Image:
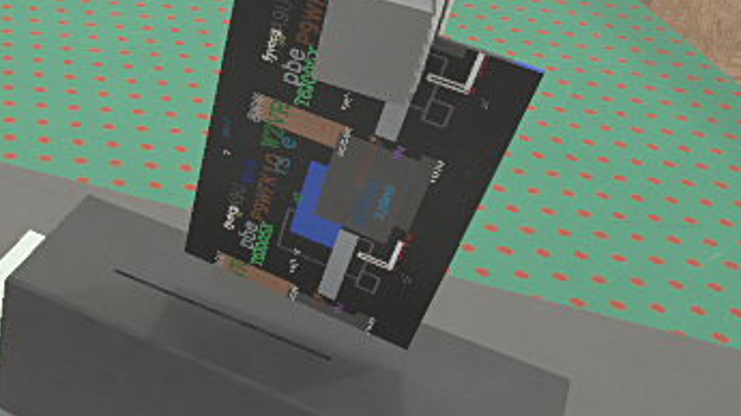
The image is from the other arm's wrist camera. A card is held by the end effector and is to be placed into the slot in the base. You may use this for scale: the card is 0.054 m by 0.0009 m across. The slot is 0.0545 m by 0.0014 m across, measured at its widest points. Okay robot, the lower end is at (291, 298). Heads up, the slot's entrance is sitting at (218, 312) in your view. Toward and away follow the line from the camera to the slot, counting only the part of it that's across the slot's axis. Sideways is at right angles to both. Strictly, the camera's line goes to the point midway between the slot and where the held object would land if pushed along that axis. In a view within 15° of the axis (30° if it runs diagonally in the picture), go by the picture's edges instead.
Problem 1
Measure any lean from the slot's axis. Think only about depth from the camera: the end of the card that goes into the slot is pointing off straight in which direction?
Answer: Away from the camera
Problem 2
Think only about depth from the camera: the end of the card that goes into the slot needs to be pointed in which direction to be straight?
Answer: Toward the camera
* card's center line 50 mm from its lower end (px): (339, 154)
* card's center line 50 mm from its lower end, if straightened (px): (344, 114)
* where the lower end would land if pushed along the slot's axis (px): (284, 322)
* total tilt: 16.0°
